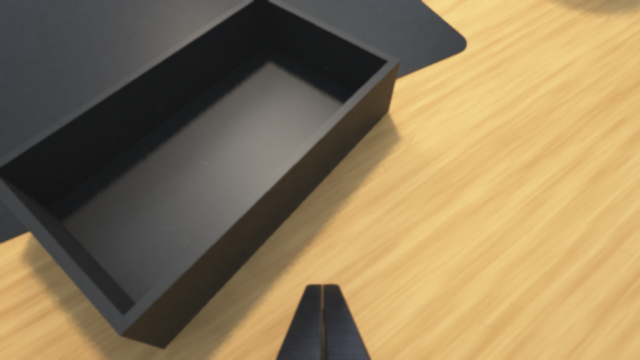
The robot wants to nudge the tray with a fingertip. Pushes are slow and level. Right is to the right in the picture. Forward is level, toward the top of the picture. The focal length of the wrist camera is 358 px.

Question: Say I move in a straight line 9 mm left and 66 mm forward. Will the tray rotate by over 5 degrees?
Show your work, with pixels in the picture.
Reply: The push goes from (322, 288) to (304, 150).
In the picture, it goes mostly up.
The center of mass is at (223, 143). Projected to the push's height, it's at (225, 147).
The push's line passes right of the center of mass.
Pushing up, right of the center of mass, turns it counterclockwise.
Answer: Yes

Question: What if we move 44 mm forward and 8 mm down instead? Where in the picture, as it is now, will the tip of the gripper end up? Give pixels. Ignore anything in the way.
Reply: (322, 197)

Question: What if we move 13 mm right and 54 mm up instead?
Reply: (372, 234)
